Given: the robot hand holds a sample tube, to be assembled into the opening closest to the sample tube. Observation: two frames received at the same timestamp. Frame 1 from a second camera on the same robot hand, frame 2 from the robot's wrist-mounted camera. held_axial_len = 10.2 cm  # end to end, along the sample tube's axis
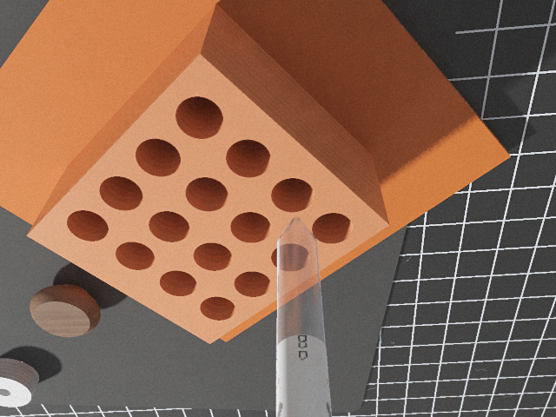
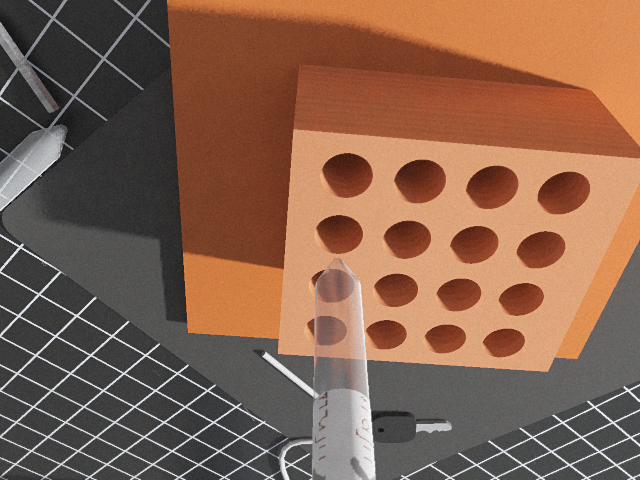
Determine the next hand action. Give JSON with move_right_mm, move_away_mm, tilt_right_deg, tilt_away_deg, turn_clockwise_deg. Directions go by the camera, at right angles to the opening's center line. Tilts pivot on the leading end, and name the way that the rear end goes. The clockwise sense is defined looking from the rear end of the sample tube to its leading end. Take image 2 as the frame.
{"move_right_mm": 0.7, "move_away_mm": 0.8, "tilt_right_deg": 0, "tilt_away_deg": 0, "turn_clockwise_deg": 0}
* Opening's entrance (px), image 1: x=292, y=195
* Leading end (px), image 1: x=296, y=220
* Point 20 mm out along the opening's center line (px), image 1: x=293, y=233
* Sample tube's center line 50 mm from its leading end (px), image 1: x=301, y=348
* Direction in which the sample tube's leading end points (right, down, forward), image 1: [0.00, -0.63, 0.78]
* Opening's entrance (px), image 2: x=338, y=234
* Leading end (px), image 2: x=337, y=261
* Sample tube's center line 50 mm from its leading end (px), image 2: x=341, y=405
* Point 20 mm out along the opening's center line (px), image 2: x=340, y=277
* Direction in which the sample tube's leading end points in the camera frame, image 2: [0.00, -0.60, 0.80]
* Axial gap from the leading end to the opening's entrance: 1.4 cm
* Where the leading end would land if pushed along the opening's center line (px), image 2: x=336, y=233
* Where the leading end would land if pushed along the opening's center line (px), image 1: x=295, y=195
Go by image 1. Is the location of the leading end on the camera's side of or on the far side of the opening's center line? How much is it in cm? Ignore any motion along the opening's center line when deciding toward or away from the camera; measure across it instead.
0.0 cm
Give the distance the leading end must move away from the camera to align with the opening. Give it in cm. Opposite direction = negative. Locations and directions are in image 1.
0.0
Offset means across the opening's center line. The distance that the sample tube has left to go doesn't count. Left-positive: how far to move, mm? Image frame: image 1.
1 mm
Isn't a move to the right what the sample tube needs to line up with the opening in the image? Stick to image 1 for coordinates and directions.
No
